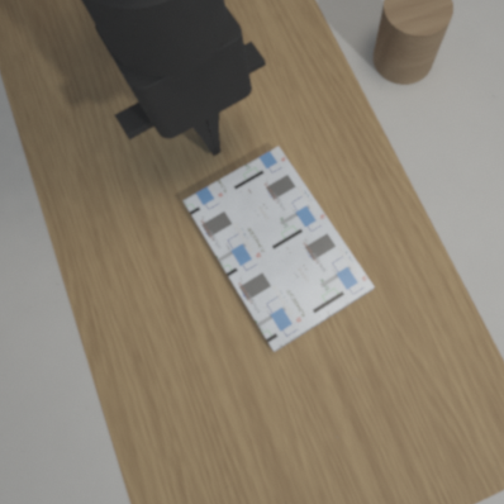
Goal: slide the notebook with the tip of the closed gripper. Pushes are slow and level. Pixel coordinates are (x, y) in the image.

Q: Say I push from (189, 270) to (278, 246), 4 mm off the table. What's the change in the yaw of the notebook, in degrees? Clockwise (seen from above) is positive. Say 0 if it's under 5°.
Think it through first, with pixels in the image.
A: In the image, it goes mostly right.
The center of mass is at (276, 244).
The push's line passes through the center of mass.
Pushing right, through the center of mass, slides it with almost no turn.
Answer: 0
